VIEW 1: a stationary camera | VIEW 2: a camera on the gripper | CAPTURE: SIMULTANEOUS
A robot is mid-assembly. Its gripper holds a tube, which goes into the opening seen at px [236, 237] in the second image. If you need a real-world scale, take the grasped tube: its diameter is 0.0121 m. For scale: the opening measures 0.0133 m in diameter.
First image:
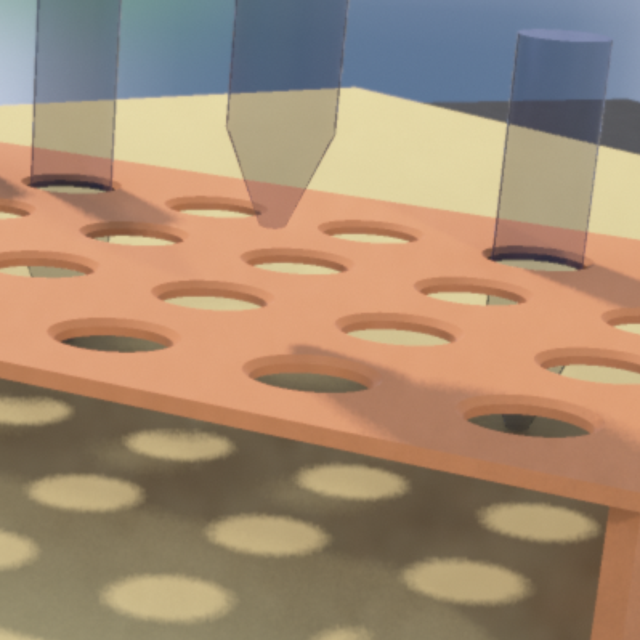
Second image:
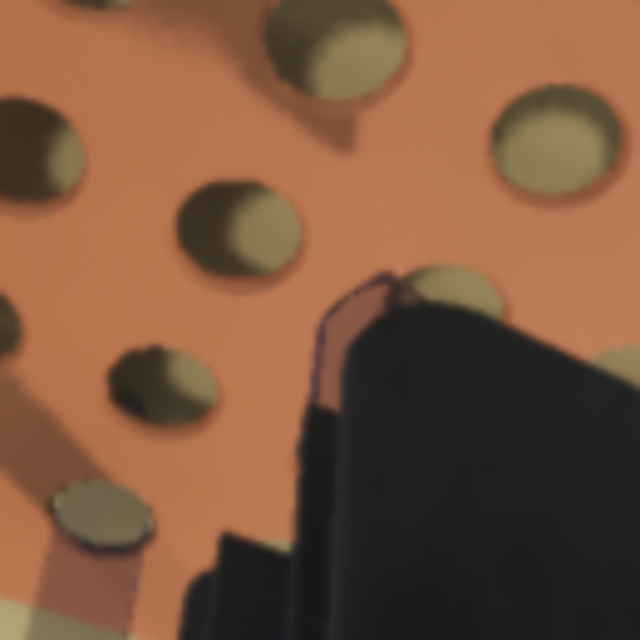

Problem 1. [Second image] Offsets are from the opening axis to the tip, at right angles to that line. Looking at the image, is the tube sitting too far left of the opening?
No

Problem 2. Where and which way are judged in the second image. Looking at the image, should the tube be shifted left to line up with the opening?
Yes

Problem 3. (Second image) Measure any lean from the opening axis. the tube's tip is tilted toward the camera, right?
no

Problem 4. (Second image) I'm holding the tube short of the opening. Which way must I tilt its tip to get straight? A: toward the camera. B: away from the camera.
A

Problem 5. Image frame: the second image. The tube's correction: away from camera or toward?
Away from the camera.

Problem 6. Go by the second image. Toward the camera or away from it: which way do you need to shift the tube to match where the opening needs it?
Away
